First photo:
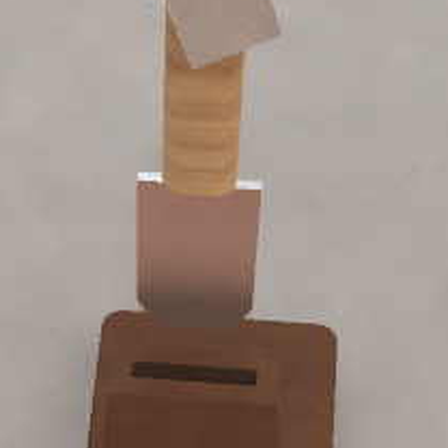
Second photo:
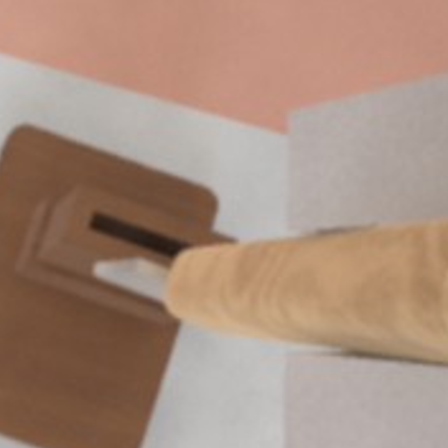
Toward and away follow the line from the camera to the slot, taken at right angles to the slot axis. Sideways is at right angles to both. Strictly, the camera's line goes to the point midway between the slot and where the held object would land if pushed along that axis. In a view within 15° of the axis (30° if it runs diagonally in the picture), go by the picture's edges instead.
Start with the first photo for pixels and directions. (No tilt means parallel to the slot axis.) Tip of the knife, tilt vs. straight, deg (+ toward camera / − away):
6°
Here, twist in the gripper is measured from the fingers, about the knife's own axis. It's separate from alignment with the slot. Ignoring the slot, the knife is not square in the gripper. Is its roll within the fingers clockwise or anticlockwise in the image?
Clockwise
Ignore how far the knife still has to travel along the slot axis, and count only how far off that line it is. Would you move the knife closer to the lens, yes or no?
Yes
